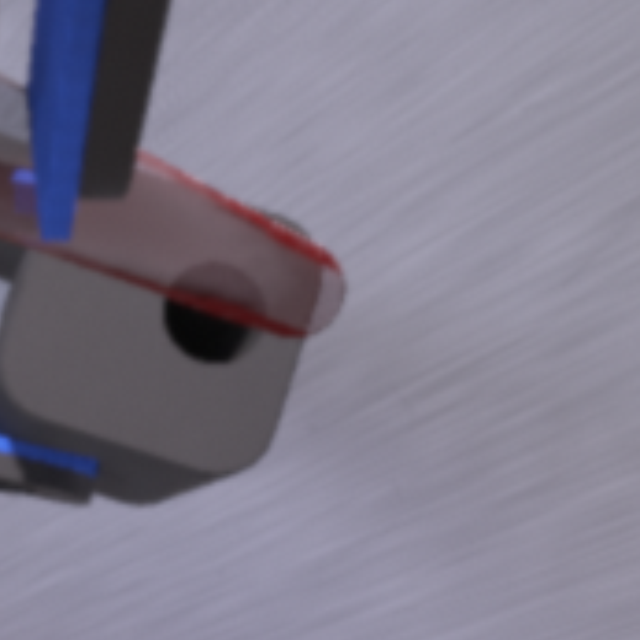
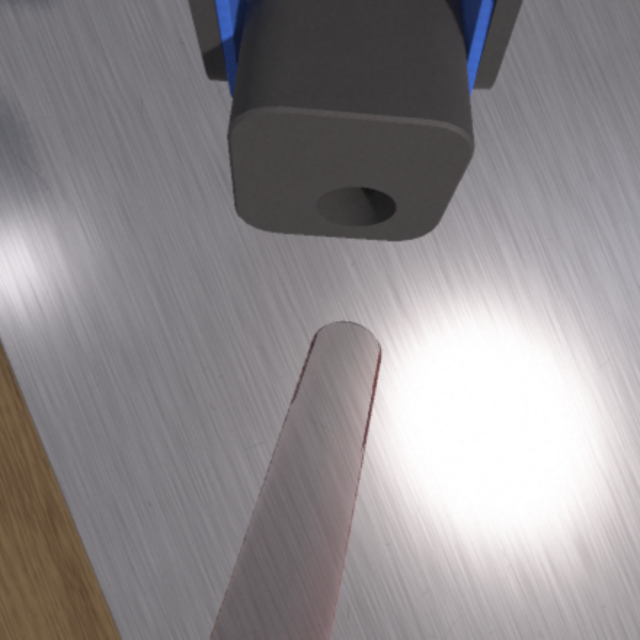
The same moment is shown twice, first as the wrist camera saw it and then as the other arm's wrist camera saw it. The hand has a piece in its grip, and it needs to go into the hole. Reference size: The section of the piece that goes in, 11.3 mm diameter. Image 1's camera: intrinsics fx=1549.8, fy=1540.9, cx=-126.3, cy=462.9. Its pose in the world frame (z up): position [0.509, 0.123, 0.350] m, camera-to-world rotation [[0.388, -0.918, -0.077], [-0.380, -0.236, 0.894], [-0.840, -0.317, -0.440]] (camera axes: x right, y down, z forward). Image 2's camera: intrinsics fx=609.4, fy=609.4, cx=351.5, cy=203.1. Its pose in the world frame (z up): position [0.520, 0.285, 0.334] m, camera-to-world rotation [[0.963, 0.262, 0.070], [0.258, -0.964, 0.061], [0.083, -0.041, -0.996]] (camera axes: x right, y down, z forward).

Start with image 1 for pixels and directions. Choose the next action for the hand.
Tilt the piece's back end 34° right, pivoting on its tip. Move the piece 4.5 mm left and 1.9 mm up in the image. Then push it straight in.
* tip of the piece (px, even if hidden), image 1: [298, 291]
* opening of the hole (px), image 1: [214, 313]
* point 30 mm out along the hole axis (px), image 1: [276, 260]
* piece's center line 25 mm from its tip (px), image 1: [220, 256]
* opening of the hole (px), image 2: [356, 207]
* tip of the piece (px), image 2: [347, 346]
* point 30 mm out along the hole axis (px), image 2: [352, 386]
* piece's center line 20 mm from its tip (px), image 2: [320, 447]
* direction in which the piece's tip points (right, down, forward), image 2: [0.16, -0.45, 0.88]
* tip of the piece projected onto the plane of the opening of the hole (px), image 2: [350, 220]
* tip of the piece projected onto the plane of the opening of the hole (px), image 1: [249, 327]
